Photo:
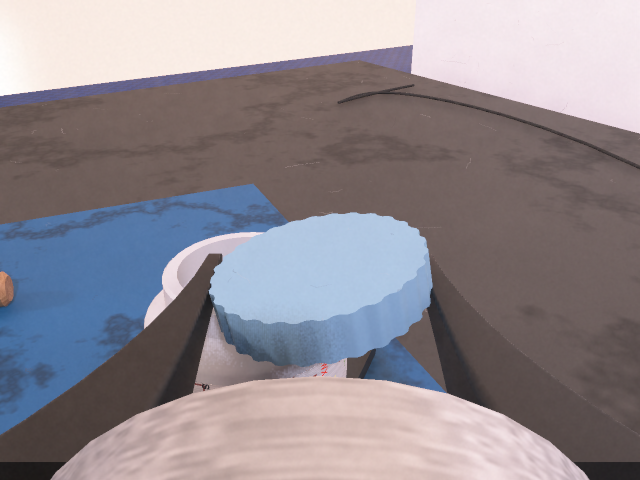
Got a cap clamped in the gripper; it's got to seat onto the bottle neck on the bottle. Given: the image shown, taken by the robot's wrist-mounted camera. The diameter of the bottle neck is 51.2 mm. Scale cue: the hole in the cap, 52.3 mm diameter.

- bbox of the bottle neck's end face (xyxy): [165, 232, 322, 311]
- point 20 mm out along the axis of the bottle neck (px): (240, 209)

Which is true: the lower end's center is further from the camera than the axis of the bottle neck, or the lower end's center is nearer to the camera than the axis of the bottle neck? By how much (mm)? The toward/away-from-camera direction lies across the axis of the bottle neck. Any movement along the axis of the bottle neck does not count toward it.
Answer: nearer, 30.5 mm

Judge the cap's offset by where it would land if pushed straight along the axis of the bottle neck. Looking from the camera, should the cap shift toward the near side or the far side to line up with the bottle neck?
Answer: Far side
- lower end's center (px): (324, 297)
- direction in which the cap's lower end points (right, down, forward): [0.18, 0.88, 0.43]
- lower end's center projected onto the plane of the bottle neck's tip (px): (324, 319)

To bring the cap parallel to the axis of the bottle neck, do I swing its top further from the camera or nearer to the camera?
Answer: nearer

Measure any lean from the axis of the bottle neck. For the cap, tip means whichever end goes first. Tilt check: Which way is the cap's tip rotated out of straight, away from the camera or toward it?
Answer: The tip is rotated 2° toward the camera.
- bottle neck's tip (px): (244, 267)

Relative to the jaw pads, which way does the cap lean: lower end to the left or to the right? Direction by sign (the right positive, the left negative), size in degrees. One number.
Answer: +11

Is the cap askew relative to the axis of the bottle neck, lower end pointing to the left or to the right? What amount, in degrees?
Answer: right, 10°

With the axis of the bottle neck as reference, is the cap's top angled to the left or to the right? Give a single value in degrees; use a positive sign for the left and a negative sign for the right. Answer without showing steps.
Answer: +10
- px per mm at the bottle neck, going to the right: 3.2
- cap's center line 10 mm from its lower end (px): (317, 265)
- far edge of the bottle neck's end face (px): (247, 232)
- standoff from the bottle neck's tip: 7.2 mm
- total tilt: 11°
